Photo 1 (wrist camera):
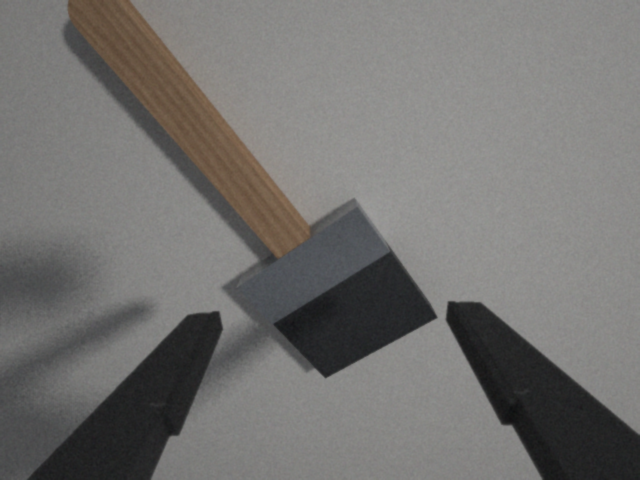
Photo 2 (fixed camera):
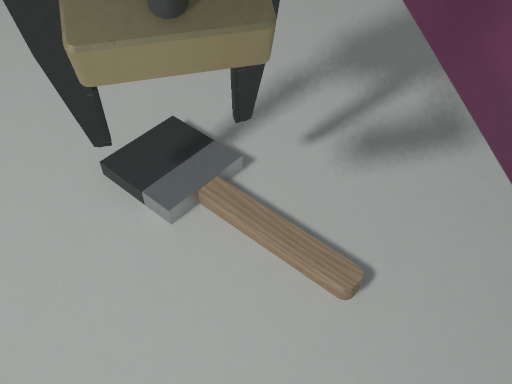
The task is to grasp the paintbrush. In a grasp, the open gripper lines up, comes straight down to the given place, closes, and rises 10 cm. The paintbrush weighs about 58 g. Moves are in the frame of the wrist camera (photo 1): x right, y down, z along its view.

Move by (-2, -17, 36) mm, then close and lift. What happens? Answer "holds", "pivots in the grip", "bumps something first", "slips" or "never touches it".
never touches it

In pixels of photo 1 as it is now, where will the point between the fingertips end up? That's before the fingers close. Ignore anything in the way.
(324, 256)

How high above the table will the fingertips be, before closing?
18 mm
